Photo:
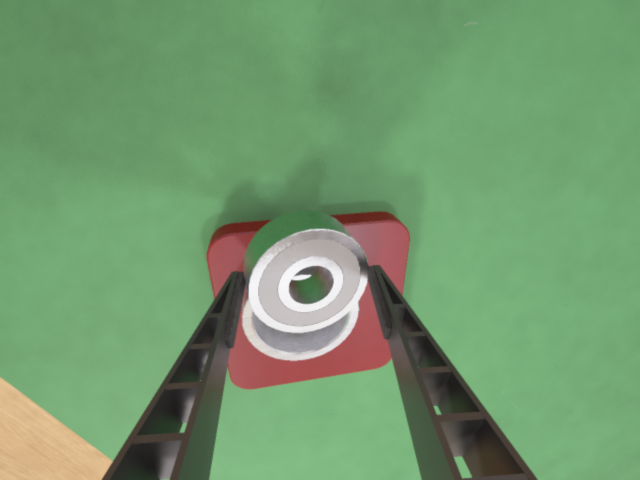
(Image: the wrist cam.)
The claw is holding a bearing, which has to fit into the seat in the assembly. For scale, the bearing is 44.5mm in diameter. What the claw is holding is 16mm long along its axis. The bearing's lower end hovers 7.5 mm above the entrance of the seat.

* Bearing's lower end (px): (300, 262)
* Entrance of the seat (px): (302, 317)
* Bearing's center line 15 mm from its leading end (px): (310, 284)
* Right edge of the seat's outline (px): (349, 305)
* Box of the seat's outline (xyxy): [253, 276, 349, 353]
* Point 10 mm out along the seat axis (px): (305, 332)
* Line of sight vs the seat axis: 40 degrees
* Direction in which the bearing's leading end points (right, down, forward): [-0.30, -0.48, 0.83]
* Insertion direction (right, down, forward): [-0.19, -0.45, 0.87]
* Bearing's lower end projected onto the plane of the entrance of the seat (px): (298, 253)

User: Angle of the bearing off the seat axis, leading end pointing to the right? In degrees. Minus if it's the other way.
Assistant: -6

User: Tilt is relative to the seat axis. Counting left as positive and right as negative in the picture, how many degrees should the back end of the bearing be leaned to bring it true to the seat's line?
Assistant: 6°

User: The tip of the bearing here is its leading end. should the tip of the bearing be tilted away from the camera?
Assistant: yes

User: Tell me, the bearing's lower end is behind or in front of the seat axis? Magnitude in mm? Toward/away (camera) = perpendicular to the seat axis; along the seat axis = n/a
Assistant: In front, 34 mm

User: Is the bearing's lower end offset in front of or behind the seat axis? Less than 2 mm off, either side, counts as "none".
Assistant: In front
